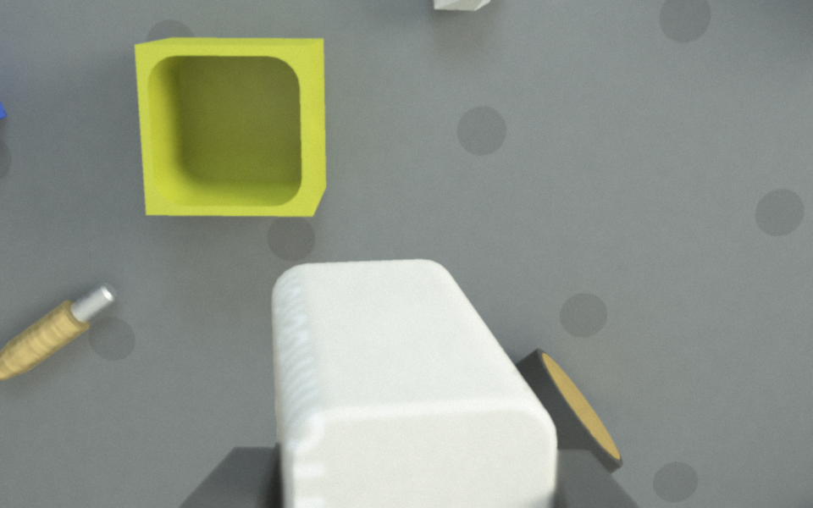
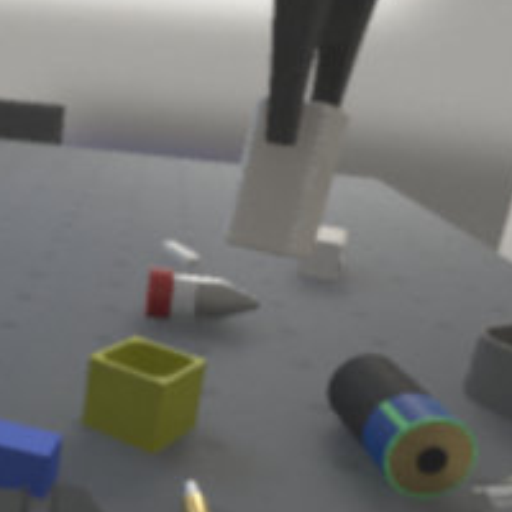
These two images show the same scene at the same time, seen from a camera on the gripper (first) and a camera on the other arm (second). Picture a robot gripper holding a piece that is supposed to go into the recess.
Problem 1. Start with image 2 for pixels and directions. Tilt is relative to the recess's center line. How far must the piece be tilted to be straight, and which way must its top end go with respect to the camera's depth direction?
8.7 degrees, top end toward the camera
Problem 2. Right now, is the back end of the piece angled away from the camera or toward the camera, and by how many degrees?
Away from the camera, 8.7 degrees
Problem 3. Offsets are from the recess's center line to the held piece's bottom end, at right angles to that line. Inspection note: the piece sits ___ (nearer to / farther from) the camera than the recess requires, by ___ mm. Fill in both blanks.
Farther from, 15.9 mm
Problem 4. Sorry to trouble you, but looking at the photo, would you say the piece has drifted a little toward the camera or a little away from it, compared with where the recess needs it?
away
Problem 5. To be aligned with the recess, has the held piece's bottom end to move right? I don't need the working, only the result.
no
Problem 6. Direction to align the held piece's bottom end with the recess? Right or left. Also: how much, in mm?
left, 37.9 mm
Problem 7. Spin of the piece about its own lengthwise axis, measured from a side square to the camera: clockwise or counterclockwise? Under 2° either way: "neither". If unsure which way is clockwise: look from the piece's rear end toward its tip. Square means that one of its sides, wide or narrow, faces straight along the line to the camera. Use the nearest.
clockwise
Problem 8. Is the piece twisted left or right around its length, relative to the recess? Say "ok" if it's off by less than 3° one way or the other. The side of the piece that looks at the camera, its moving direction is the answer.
ok
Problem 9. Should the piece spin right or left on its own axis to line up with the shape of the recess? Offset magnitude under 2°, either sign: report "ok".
ok
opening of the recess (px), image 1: (225, 132)
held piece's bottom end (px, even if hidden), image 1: (364, 346)
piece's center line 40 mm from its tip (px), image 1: (402, 463)
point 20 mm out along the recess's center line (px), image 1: (204, 148)
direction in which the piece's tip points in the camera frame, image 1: [-0.16, -0.27, 0.95]
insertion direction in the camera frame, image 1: [0.01, -0.26, 0.96]
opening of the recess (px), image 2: (148, 358)
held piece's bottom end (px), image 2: (266, 250)
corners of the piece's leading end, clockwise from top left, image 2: (219, 241), (247, 243), (311, 258), (287, 257)
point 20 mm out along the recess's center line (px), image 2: (155, 311)
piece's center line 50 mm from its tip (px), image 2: (300, 119)
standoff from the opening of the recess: 46.9 mm
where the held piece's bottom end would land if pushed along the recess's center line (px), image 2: (244, 360)
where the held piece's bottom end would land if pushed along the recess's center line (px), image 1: (375, 266)
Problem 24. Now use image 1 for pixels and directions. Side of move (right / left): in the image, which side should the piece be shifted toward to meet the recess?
Left
